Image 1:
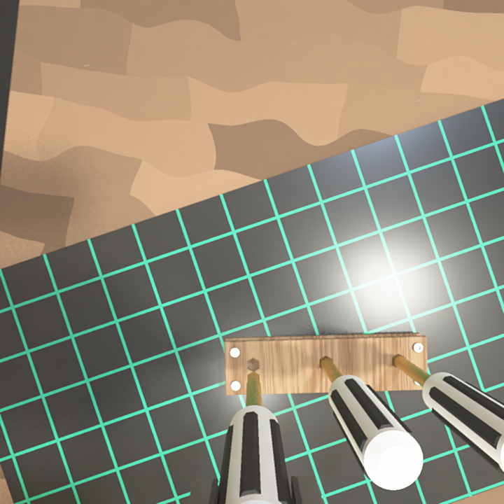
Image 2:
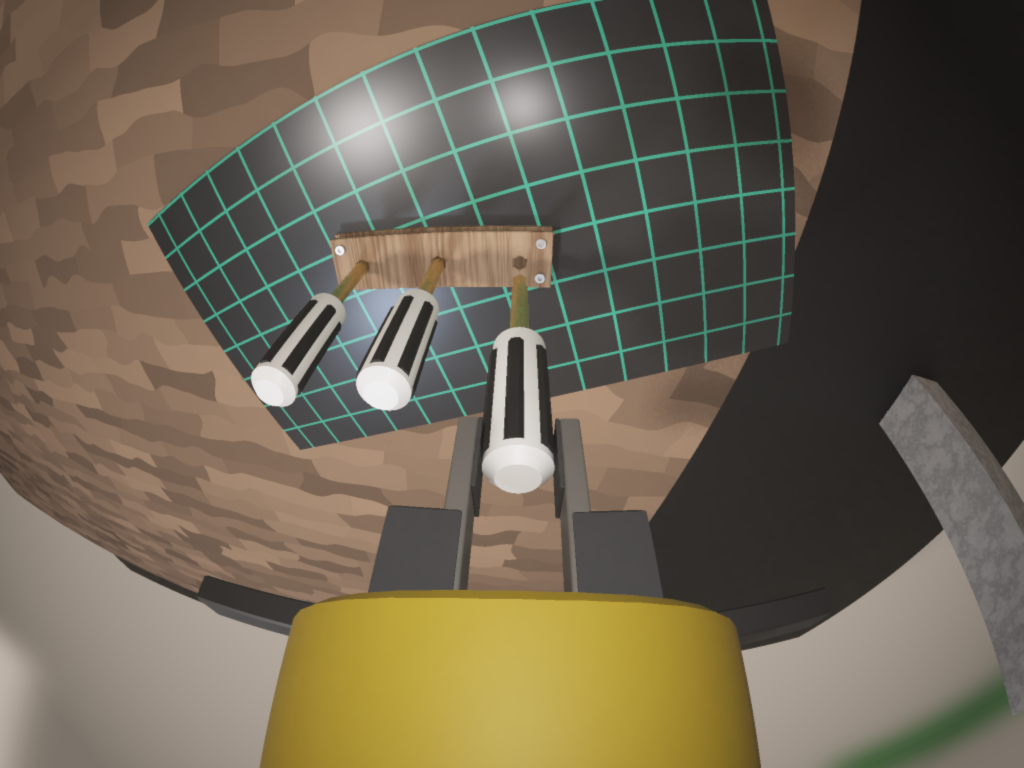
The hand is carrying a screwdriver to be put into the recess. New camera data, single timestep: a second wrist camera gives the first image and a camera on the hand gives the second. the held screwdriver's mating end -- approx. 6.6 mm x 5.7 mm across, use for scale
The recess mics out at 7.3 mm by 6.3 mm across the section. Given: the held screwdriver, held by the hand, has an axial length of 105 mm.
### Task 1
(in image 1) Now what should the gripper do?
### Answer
It's lined up and straight, so push it straight in.
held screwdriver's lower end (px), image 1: x=253, y=377
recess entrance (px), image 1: x=253, y=365
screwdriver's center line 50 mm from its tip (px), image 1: x=254, y=425
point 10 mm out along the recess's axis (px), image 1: x=253, y=371
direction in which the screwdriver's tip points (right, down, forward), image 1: [-0.01, 0.01, 1.00]
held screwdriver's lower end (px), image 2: x=519, y=280
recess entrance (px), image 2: x=520, y=263
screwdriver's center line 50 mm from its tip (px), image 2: x=519, y=344
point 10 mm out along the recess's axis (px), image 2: x=519, y=271
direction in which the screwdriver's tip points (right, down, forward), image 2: [0.02, -0.63, 0.77]
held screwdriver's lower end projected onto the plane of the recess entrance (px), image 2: x=520, y=263
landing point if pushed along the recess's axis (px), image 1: x=253, y=365
